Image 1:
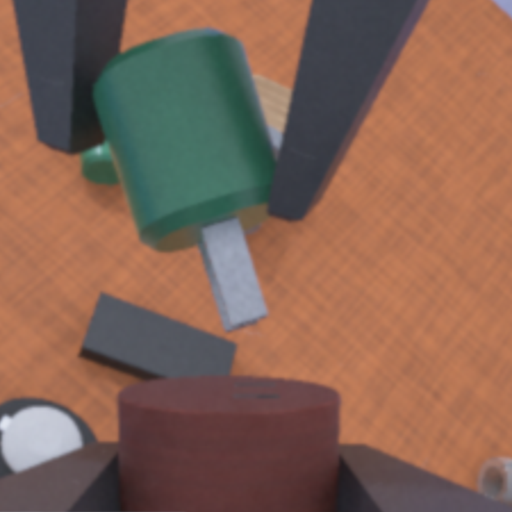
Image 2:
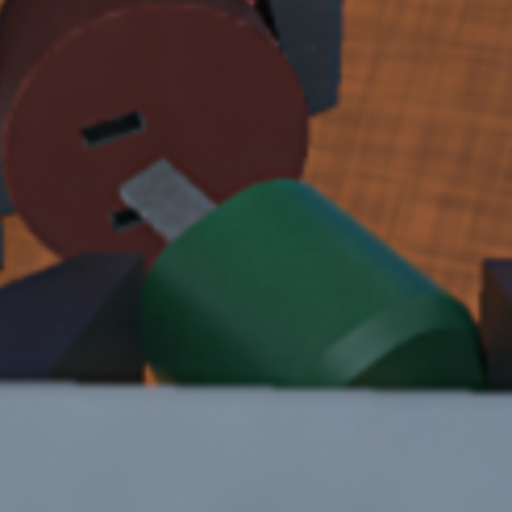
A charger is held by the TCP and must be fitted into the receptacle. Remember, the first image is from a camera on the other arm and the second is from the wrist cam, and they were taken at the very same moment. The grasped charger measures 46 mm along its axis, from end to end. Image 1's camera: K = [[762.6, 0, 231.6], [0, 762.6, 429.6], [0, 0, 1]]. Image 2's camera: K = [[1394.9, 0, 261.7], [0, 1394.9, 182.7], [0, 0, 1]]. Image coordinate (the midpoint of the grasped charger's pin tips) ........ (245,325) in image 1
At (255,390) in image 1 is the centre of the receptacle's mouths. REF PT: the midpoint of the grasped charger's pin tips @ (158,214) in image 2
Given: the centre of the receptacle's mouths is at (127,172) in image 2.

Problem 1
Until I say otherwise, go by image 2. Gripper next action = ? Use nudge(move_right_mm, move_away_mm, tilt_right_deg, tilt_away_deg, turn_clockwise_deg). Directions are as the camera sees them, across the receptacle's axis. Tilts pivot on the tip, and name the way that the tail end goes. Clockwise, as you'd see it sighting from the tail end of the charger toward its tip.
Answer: nudge(-1.9, -0.5, -18, -8, 7)
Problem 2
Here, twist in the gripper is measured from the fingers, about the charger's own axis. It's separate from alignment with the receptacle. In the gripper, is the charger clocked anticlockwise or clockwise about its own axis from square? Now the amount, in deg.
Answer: 18.2° anticlockwise
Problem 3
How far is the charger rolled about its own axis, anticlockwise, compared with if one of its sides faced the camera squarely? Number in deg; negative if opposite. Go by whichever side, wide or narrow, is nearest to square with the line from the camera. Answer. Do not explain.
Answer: -16.5
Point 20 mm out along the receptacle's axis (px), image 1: (257,275)
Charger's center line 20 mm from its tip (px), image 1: (210,214)
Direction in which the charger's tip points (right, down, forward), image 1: [0.30, 0.95, 0.08]
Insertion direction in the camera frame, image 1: [-0.01, 0.98, 0.21]
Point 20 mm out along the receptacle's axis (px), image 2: (155,254)
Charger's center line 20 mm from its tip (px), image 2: (249,300)
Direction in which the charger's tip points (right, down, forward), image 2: [-0.54, -0.45, 0.71]
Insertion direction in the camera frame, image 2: [-0.24, -0.47, 0.85]
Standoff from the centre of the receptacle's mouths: 11 mm
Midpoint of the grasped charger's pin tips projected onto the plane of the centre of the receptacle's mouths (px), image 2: (142,170)
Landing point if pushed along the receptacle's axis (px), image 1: (245,389)
